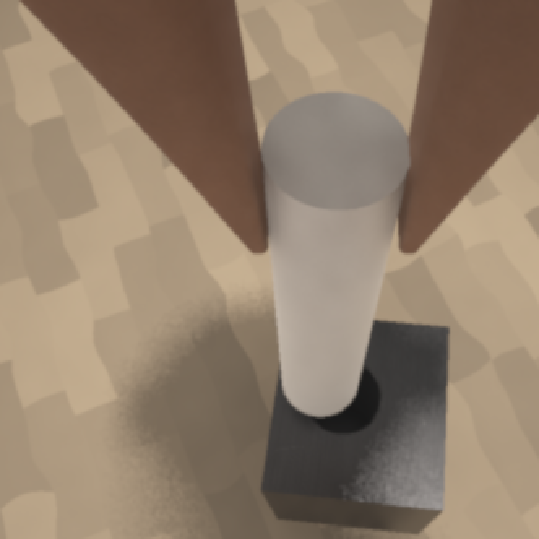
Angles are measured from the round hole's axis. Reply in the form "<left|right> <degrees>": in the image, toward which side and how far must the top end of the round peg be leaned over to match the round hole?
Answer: left 2.5

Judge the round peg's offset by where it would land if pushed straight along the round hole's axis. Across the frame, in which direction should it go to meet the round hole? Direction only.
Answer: right

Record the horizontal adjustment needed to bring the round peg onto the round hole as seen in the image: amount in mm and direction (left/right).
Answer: 7.9 mm right

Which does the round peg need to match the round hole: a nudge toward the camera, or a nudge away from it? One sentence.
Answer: It needs a nudge toward the camera.

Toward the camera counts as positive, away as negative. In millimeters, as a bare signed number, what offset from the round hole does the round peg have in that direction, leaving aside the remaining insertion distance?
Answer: -2.9

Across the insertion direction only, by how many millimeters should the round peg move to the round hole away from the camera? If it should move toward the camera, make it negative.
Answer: -2.9 mm
